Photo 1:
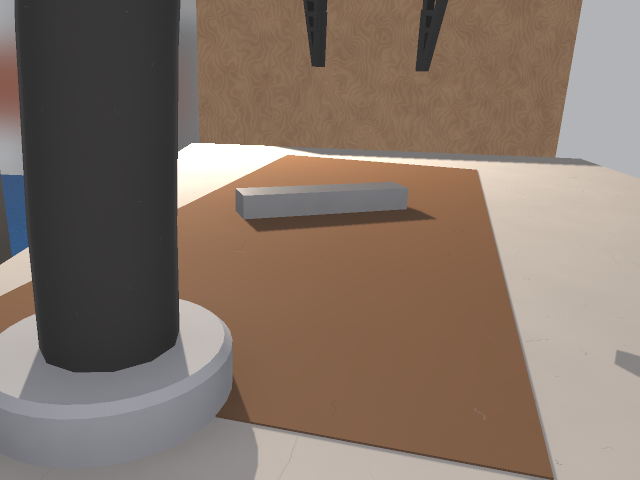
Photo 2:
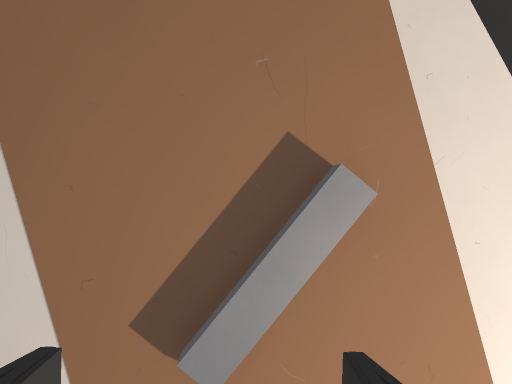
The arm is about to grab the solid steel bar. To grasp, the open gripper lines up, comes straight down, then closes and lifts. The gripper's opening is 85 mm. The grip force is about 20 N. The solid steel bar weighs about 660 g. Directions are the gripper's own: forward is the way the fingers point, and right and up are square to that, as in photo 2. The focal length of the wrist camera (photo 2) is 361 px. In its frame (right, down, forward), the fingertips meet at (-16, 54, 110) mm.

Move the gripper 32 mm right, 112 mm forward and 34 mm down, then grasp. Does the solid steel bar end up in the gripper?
No

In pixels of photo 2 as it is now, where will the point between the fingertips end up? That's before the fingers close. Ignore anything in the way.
(274, 334)

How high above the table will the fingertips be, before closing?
9 mm
